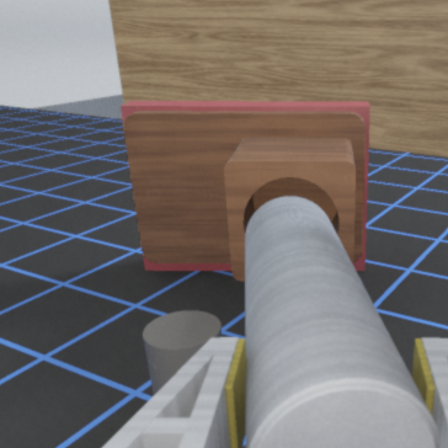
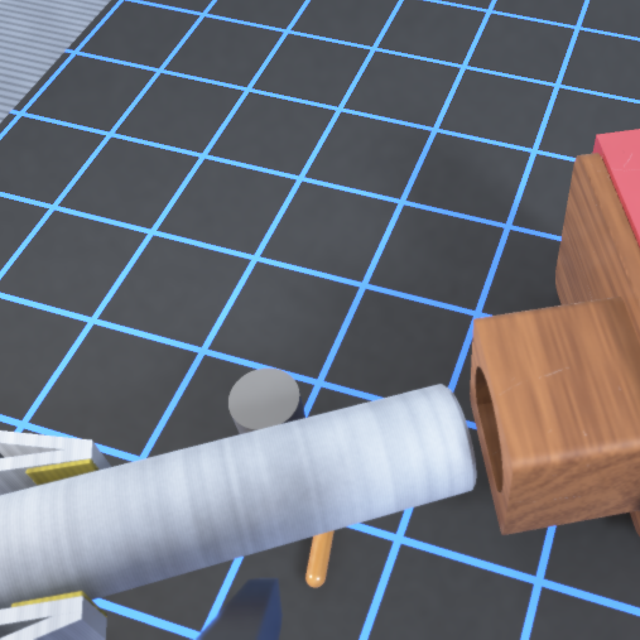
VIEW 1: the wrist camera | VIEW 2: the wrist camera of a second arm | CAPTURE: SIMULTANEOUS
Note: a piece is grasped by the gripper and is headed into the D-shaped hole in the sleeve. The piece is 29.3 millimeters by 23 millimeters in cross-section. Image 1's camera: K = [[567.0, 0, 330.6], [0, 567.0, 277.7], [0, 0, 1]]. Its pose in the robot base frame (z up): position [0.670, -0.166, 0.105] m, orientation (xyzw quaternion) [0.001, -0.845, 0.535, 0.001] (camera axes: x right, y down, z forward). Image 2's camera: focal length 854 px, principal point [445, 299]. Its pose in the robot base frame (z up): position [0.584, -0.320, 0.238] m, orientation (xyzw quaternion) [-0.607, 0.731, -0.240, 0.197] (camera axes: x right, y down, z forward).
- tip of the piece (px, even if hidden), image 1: [289, 238]
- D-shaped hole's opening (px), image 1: [291, 224]
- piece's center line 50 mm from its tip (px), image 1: [304, 297]
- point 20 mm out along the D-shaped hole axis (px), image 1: [287, 246]
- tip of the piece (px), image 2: [458, 437]
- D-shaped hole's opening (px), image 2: [488, 428]
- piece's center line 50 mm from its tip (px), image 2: [268, 488]
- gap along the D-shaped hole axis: 8 mm
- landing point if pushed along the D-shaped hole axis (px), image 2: [487, 432]
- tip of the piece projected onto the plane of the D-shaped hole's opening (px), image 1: [291, 230]
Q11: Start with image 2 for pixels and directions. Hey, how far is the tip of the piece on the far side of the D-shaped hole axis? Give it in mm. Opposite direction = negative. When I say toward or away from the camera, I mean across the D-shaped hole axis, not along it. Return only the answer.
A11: 2
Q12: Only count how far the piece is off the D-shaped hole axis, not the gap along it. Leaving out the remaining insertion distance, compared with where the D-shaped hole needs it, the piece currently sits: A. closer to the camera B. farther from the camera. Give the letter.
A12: B
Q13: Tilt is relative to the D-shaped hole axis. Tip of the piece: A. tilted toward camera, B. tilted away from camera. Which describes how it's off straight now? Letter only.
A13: B
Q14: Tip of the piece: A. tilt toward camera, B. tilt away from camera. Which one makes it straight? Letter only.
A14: A
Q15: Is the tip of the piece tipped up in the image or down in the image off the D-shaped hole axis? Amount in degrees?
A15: up, 5 degrees
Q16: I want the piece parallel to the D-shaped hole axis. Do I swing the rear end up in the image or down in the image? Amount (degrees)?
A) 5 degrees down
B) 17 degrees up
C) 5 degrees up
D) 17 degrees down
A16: C
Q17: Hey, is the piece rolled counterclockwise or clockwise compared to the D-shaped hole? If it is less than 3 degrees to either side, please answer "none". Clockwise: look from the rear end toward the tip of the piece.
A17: counterclockwise
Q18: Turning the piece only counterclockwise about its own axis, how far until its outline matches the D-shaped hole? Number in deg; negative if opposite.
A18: -29
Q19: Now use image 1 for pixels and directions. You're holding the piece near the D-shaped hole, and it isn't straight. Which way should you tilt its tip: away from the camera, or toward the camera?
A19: toward
